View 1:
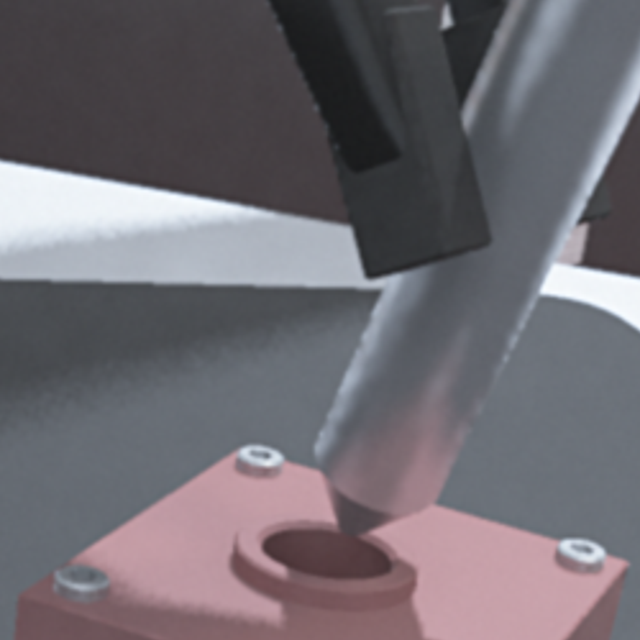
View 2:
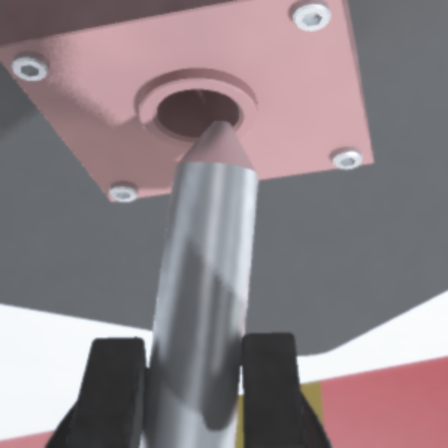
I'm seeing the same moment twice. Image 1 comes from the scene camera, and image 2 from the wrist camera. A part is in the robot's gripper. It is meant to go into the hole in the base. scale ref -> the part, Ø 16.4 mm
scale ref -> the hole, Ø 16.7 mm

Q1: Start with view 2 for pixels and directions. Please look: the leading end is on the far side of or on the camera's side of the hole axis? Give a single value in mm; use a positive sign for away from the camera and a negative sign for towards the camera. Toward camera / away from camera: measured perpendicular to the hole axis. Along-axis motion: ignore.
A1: -0.4
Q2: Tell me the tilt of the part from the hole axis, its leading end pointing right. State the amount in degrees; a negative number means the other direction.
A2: +6
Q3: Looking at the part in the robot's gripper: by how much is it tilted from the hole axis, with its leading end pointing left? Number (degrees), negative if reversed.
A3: -6
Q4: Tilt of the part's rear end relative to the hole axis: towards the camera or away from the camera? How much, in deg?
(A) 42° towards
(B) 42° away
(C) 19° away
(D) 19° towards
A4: C
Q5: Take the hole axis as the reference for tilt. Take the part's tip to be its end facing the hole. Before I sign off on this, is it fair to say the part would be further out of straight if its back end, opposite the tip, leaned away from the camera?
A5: Yes
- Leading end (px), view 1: (350,527)
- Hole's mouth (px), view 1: (327,549)
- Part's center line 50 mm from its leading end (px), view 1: (506,194)
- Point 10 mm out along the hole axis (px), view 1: (340,474)
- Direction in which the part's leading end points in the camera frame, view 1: [-0.32, 0.63, 0.71]
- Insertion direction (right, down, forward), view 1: [-0.14, 0.85, 0.51]
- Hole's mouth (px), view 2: (198,117)
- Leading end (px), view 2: (221,123)
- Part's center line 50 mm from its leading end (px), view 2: (191,396)
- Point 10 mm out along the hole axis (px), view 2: (197,159)
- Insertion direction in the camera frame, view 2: [-0.03, -0.79, 0.62]
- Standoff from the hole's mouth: 1.8 mm
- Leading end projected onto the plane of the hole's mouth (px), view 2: (221,116)
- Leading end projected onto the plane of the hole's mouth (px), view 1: (347,540)
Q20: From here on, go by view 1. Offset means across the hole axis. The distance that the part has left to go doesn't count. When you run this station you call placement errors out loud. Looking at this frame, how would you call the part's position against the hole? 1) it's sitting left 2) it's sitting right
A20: 2
